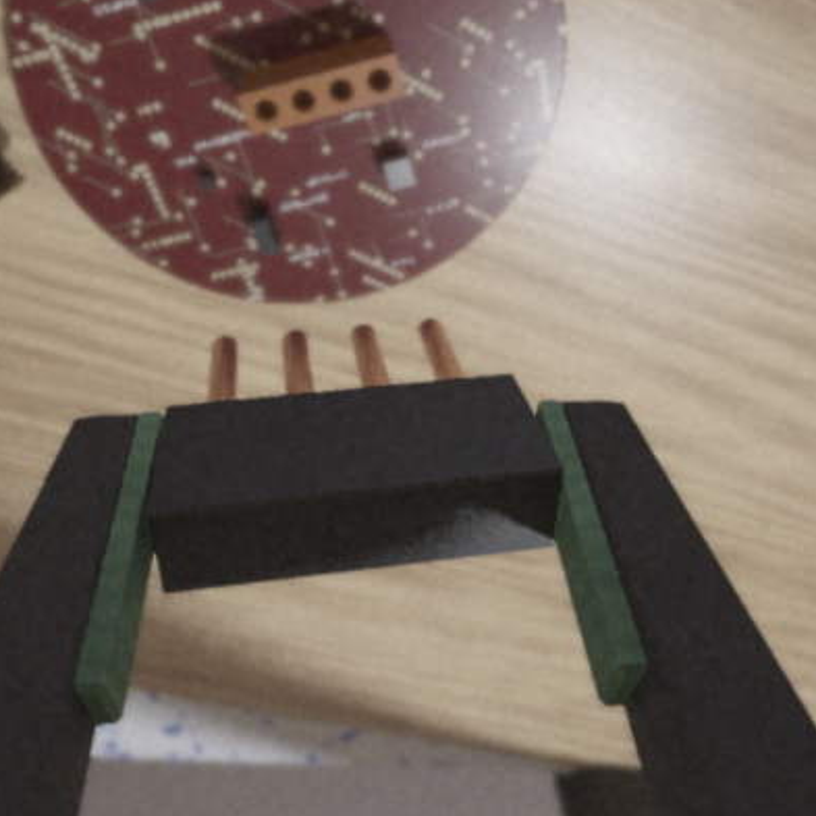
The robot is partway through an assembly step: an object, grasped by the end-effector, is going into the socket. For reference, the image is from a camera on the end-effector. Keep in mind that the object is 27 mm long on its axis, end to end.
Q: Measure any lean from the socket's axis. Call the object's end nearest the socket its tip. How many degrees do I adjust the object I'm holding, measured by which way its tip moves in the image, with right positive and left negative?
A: 5°
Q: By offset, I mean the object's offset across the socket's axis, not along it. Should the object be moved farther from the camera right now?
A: No
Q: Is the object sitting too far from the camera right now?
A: Yes
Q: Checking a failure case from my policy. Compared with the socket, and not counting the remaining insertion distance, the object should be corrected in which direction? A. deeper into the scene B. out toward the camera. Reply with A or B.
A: B
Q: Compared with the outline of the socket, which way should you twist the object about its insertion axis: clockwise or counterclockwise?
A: Twist it counterclockwise.
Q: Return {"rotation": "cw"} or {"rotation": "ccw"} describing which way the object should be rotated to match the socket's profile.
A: {"rotation": "ccw"}
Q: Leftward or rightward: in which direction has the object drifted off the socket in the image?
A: Rightward
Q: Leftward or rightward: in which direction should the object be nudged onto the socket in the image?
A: Leftward
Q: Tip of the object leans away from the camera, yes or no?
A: Yes
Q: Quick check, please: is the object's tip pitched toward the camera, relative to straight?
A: No
